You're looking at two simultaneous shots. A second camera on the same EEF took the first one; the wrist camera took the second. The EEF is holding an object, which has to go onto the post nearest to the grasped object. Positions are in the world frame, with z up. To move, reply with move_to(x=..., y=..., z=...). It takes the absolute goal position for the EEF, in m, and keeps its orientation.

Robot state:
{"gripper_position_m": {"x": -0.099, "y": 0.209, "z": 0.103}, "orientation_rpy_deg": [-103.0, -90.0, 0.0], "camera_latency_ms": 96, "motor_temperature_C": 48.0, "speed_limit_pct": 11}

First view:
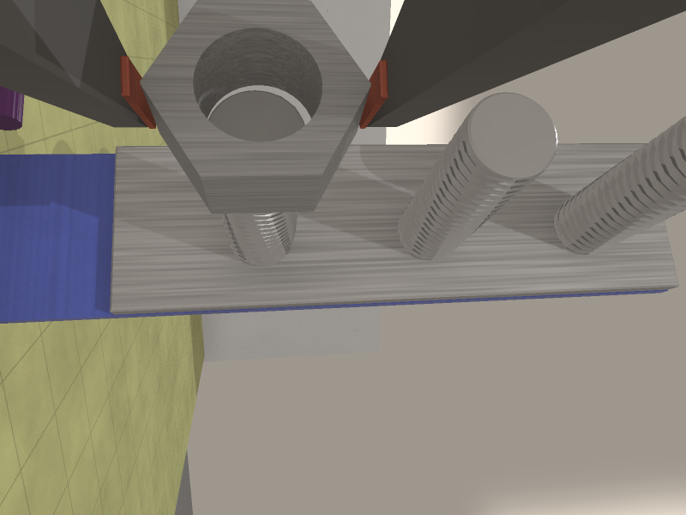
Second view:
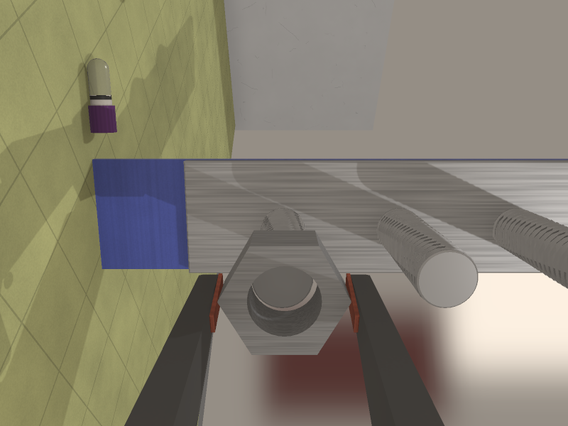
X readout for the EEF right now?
-0.099 m
